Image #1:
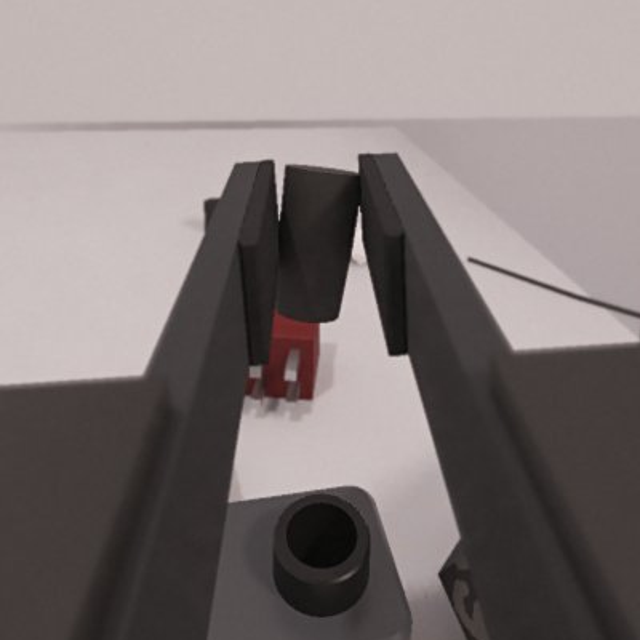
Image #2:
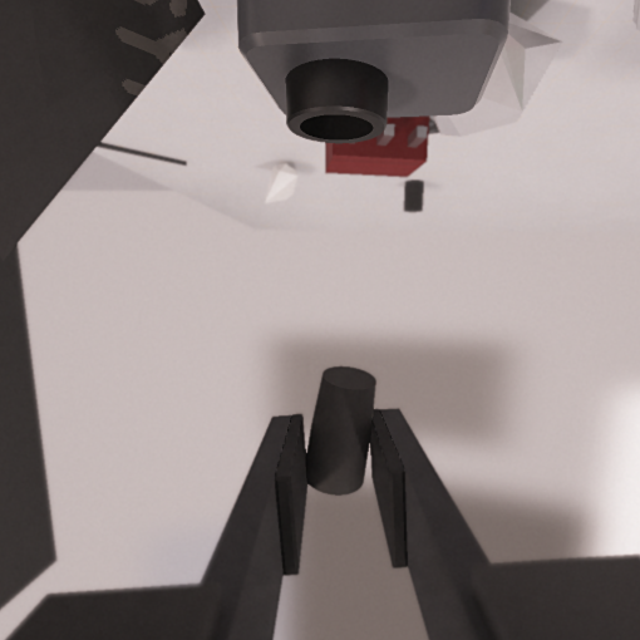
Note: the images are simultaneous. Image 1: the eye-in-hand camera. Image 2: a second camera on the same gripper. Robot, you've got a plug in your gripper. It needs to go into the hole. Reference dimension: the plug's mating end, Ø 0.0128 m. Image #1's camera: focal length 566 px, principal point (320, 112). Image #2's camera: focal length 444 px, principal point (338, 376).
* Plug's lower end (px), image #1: (307, 311)
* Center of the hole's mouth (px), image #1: (321, 533)
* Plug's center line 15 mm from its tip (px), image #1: (318, 222)
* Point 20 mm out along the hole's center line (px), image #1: (323, 439)
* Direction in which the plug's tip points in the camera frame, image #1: [-0.12, 0.99, -0.03]
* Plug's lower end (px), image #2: (349, 377)
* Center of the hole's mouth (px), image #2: (336, 128)
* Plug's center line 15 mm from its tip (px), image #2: (339, 440)
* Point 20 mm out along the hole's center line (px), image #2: (335, 243)
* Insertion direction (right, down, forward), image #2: [0.02, -0.98, -0.20]
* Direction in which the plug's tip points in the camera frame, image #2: [0.13, -0.90, -0.41]
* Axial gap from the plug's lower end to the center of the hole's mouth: 45.7 mm
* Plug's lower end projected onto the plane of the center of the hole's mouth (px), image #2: (354, 126)
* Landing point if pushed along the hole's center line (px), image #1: (304, 539)
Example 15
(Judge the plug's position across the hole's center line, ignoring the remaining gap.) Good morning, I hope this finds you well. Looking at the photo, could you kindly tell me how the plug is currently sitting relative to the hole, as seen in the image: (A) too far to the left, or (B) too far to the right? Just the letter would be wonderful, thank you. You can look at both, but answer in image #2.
B
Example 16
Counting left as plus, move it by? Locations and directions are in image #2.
3.2 mm
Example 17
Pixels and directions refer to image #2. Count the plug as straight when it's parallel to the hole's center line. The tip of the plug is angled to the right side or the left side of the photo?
It is angled to the right side.
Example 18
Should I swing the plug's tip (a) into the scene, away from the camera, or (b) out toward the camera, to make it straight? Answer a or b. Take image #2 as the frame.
a
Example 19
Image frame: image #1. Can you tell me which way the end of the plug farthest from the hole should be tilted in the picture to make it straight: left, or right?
Left
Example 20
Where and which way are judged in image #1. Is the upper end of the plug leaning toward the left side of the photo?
No
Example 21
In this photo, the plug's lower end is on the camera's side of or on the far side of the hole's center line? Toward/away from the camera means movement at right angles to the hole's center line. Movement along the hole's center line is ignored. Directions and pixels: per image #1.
Camera's side
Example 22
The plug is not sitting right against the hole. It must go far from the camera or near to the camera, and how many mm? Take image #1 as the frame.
Far from the camera, by 1.1 mm.
